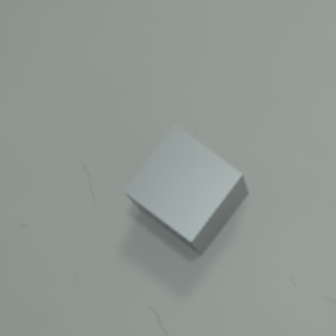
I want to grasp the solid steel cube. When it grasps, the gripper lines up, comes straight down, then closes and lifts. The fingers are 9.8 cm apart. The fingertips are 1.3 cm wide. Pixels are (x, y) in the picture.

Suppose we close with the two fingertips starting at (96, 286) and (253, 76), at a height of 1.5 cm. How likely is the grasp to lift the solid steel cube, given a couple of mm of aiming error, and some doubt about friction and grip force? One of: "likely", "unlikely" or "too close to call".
likely
